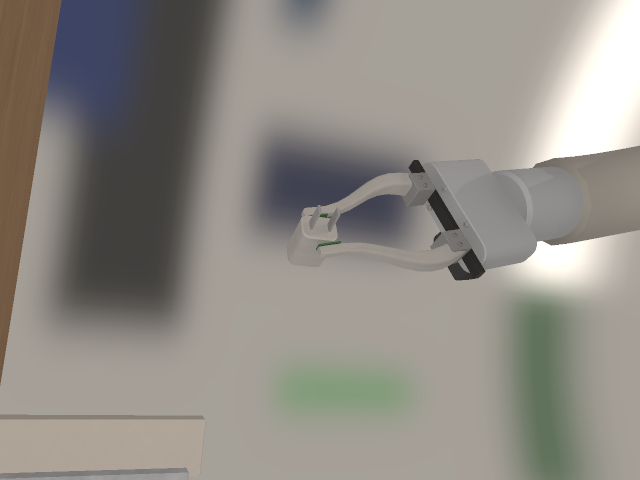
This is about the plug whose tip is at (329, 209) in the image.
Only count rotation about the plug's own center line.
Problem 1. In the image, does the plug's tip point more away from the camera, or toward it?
Toward

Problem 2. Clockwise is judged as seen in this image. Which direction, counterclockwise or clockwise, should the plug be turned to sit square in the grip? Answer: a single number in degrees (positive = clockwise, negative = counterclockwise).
-15.9
